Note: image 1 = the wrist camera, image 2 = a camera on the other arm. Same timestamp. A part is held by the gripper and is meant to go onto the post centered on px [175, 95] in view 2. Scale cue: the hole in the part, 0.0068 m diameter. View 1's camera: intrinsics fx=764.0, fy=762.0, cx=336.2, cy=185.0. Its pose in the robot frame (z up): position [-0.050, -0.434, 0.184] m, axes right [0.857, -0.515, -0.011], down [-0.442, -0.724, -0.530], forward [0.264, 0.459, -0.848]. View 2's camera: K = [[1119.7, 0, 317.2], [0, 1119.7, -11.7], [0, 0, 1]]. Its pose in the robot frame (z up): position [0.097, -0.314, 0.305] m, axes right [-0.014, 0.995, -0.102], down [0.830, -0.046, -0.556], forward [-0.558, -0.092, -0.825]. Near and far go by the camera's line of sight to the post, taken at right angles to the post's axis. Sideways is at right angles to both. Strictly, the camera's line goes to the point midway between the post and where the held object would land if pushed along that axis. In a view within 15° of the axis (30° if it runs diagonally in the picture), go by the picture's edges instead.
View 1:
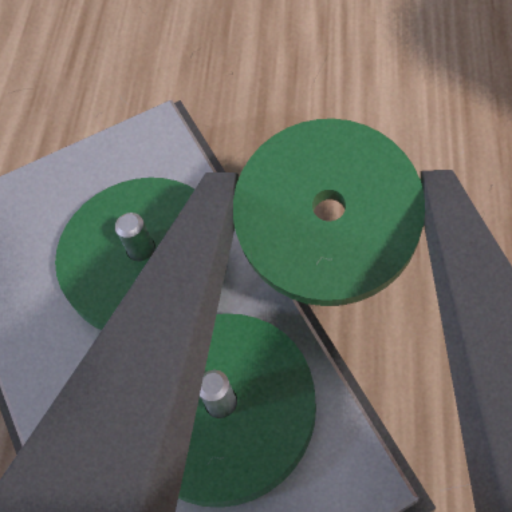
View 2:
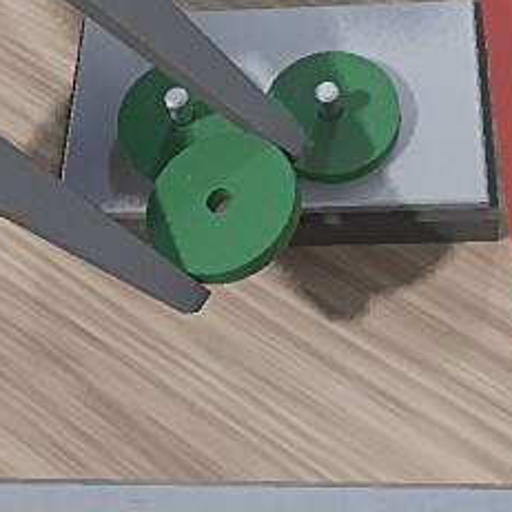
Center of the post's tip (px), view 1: (212,383)
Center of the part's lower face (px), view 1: (329,215)
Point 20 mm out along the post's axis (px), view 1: (194,347)
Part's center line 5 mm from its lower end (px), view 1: (329,207)
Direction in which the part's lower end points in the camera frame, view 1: [0.00, 0.35, 0.94]
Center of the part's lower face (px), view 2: (227,212)
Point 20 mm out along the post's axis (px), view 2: (159,58)
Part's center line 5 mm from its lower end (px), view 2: (221,202)
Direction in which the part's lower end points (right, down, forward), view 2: [0.27, 0.62, 0.74]
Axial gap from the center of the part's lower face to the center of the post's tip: 5.6 mm
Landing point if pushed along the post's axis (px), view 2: (231,221)
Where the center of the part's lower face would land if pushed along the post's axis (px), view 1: (329,228)
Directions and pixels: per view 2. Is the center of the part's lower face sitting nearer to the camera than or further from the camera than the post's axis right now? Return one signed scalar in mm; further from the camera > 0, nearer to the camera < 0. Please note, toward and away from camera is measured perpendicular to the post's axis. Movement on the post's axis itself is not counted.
-40.7
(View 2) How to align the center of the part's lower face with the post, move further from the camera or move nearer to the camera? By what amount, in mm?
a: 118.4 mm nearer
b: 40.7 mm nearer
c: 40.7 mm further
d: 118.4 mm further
c
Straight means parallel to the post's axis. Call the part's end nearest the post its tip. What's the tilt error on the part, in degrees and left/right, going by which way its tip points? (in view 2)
7° right
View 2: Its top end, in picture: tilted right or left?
left
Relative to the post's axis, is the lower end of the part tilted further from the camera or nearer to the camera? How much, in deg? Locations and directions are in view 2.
Nearer, 9°
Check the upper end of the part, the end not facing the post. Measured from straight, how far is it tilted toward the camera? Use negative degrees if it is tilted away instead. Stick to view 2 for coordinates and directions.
-9°
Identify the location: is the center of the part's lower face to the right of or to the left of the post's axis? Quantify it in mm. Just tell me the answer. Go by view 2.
Right, 0.5 mm
